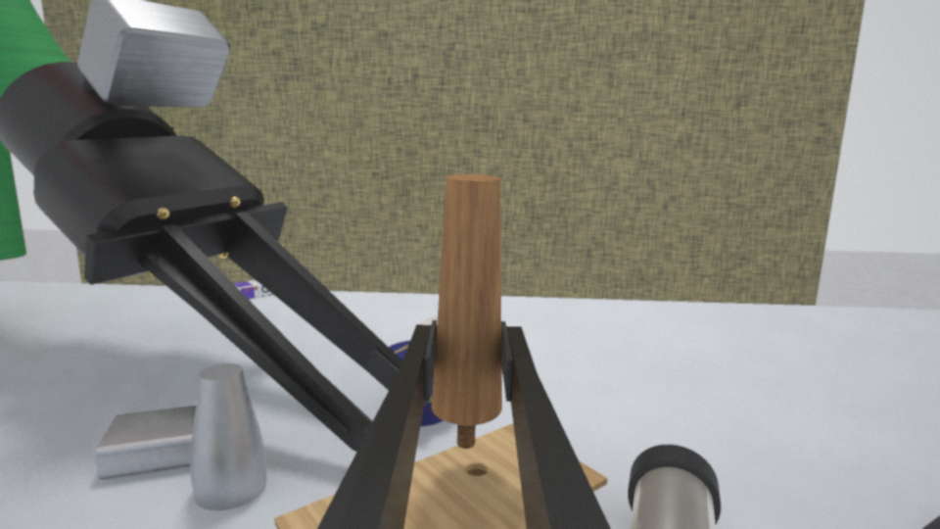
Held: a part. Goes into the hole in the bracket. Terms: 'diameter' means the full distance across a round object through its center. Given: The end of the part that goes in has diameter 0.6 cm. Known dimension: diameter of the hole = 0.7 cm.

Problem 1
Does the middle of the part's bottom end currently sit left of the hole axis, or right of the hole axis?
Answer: Left

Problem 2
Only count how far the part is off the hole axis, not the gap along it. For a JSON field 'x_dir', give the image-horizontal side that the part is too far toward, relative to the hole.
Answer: left

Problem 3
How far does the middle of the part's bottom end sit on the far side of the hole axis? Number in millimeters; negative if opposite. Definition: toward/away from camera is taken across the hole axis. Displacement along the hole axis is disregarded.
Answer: -0.2

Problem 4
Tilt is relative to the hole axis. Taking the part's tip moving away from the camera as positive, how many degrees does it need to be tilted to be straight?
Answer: -3°

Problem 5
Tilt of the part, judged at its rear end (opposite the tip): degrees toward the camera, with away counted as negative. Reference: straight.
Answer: 3°

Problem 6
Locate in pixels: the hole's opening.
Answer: (476, 468)

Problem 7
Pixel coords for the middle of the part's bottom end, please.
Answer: (465, 444)

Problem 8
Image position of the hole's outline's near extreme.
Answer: (476, 475)

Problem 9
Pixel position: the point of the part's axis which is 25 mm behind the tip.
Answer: (467, 371)

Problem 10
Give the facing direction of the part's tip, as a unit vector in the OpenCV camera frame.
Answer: [-0.03, 0.96, 0.26]

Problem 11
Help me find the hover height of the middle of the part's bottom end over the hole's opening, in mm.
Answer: 8.8

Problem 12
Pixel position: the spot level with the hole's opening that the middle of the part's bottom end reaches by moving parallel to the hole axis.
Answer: (465, 468)

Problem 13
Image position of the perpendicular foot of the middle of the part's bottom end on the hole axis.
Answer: (477, 443)

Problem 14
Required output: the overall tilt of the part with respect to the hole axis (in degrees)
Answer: 3
